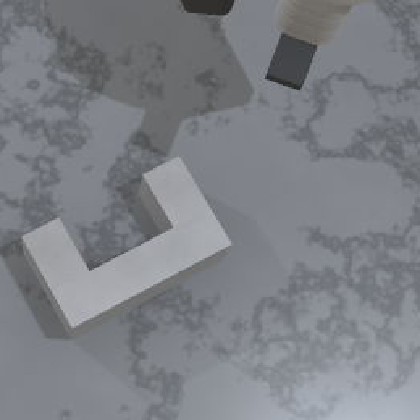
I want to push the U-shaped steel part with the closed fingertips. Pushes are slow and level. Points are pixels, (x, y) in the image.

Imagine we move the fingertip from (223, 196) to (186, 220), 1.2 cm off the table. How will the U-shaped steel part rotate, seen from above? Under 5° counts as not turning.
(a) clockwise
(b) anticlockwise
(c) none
c

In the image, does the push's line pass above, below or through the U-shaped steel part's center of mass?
Through it

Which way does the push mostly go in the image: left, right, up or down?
left
